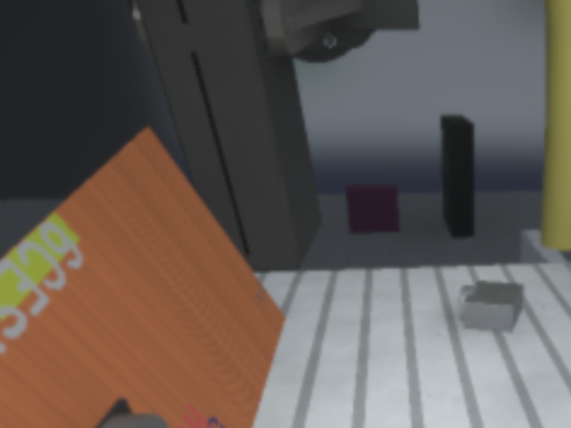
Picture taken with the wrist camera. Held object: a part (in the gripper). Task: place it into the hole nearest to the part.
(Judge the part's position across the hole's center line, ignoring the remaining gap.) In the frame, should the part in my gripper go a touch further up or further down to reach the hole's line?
up
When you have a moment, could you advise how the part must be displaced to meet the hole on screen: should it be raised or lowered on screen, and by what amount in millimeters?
Raised, 7.8 mm
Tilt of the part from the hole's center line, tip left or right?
Left
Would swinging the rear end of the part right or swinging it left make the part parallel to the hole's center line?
Left
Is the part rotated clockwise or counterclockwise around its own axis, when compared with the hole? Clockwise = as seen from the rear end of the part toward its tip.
Counterclockwise
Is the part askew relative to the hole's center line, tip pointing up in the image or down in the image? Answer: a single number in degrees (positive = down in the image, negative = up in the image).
-3
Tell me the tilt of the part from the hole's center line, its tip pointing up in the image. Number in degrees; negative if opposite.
+3
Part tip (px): (224, 233)
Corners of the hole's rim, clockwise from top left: (191, 56), (197, 56), (249, 252), (245, 252)
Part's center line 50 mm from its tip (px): (160, 349)
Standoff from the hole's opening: 30.7 mm
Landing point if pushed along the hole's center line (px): (256, 192)
